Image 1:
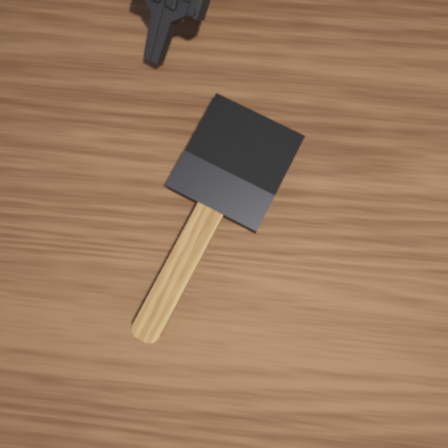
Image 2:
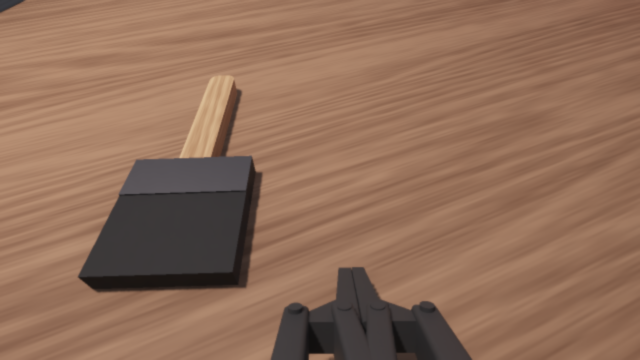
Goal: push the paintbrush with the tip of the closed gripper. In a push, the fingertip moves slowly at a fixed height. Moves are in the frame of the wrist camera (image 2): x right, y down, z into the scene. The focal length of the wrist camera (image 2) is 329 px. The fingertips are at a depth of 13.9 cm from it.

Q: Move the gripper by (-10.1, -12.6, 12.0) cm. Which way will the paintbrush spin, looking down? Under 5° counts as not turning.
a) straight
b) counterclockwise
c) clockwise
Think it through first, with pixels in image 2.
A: The push goes from (351, 278) to (208, 72).
In image 2, it goes mostly up.
The center of mass is at (193, 177).
The push's line passes right of the center of mass.
Pushing up, right of the center of mass, turns it counterclockwise.
Answer: b

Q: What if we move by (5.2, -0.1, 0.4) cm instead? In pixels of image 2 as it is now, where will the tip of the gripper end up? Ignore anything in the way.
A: (470, 274)
